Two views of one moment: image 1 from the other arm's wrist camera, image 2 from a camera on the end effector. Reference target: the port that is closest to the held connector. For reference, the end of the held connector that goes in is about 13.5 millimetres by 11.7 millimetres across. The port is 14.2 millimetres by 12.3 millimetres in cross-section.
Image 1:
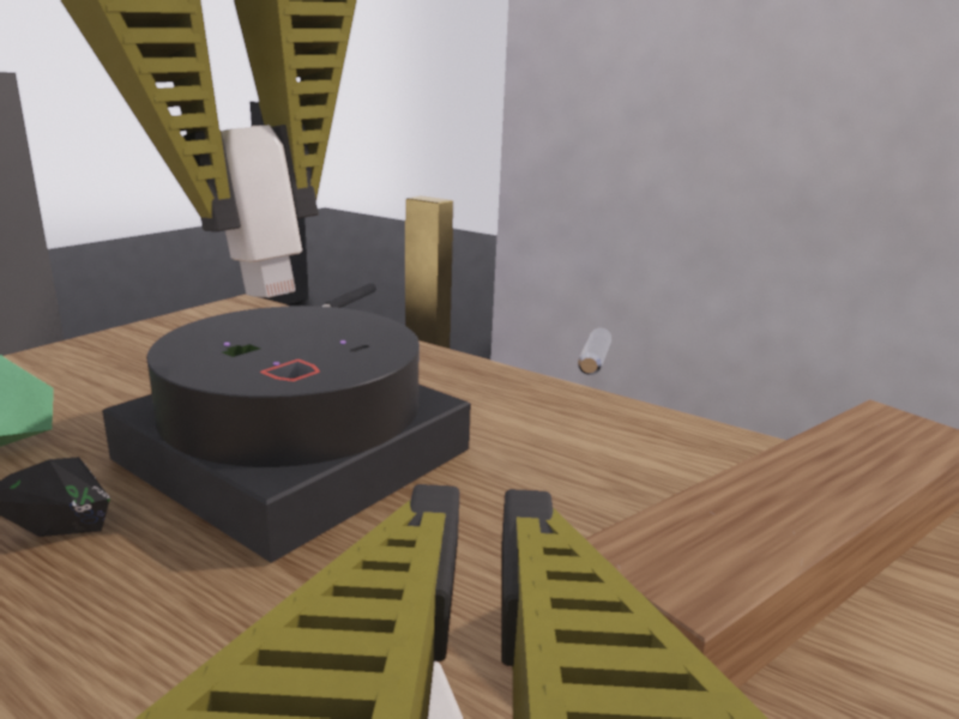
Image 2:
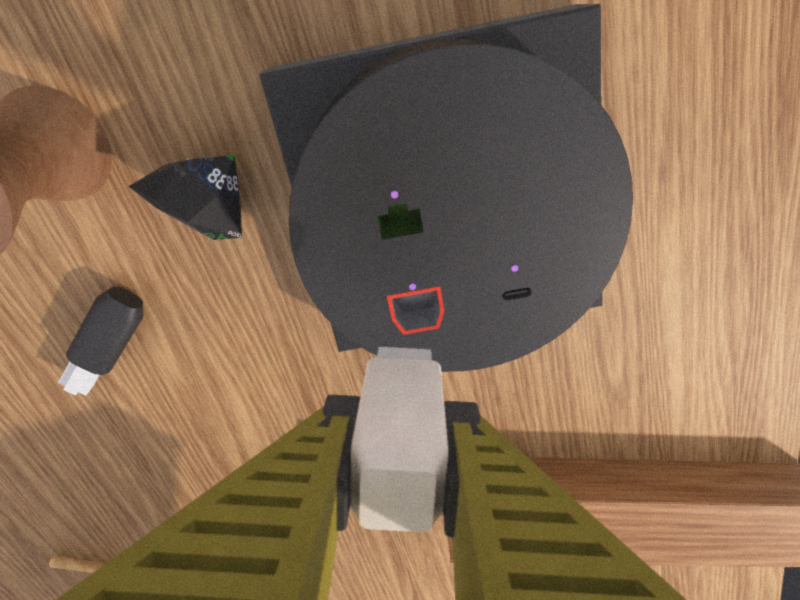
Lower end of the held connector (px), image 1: (273, 292)
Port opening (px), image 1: (293, 370)
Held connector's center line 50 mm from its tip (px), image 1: (242, 130)
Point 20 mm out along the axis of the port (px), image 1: (289, 314)
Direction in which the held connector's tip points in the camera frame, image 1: [0.10, 0.95, 0.30]
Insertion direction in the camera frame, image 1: [-0.04, 0.93, 0.36]
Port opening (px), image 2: (417, 311)
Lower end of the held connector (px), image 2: (403, 367)
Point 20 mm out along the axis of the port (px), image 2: (422, 347)
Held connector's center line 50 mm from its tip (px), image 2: (397, 499)
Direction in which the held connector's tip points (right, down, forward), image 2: [0.03, -0.35, 0.94]
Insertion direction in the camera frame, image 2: [-0.04, -0.48, 0.88]
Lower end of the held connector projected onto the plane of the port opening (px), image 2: (399, 313)
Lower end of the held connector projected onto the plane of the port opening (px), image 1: (279, 374)
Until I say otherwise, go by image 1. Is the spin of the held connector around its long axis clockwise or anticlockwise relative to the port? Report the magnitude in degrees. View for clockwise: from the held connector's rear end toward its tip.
Clockwise, 13°
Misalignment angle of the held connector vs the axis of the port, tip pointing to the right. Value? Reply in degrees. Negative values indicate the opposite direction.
+7
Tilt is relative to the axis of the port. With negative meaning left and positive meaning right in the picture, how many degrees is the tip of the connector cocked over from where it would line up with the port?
7°
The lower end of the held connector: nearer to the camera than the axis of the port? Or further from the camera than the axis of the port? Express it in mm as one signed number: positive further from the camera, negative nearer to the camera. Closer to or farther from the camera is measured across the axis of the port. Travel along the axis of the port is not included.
-2.9
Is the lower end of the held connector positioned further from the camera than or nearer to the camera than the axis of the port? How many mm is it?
Nearer, 2.9 mm
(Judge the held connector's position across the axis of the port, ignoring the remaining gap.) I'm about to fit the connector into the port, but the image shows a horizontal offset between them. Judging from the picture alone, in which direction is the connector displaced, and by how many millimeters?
Left, 4.6 mm.
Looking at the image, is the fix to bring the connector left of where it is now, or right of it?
The fix is to bring it right.
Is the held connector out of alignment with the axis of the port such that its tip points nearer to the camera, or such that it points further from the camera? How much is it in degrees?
Nearer, 6°
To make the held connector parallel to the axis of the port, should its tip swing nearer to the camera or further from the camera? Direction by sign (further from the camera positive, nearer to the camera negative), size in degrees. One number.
+6
